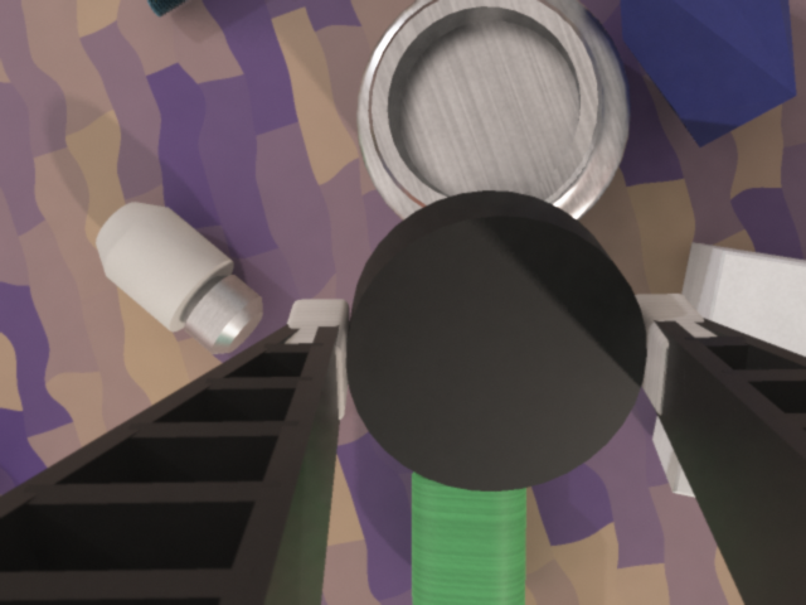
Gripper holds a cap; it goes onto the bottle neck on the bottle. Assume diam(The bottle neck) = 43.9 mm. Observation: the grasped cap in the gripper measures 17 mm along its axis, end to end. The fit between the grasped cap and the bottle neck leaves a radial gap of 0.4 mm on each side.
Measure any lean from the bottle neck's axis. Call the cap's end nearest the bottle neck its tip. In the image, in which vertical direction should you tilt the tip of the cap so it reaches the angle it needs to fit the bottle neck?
Down
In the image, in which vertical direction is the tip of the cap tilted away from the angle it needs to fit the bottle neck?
Up
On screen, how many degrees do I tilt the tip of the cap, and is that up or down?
14°, down
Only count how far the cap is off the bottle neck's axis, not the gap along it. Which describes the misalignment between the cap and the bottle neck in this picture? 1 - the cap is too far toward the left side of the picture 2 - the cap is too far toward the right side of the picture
2
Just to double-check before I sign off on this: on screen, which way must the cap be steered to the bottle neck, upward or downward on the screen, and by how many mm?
Upward, 39 mm
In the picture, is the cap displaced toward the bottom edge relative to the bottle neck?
Yes
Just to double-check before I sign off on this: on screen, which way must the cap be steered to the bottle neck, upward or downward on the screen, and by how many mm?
Upward, 39 mm
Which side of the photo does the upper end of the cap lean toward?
The right.
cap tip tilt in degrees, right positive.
-10
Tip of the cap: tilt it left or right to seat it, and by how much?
Right by 10°
